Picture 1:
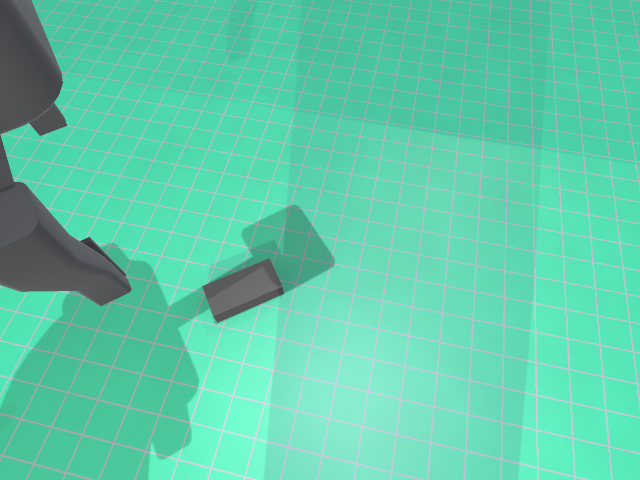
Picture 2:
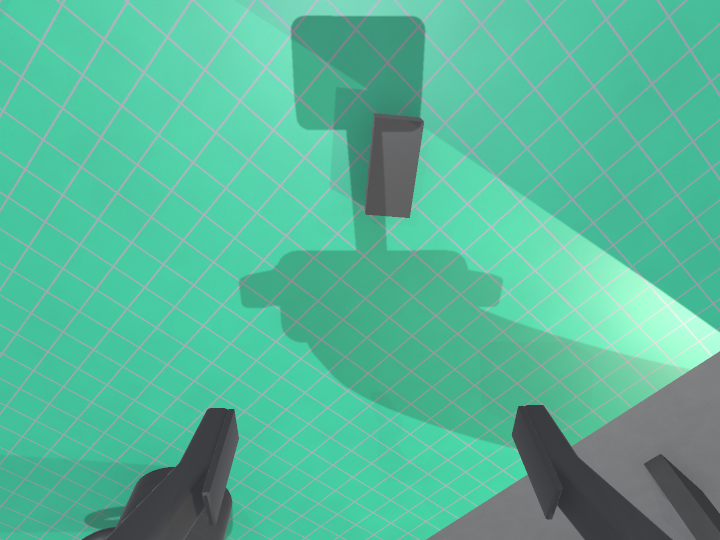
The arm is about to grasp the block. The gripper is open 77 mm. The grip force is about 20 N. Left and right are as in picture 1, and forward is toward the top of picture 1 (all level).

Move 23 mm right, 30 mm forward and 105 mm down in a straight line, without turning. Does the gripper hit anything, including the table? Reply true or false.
false
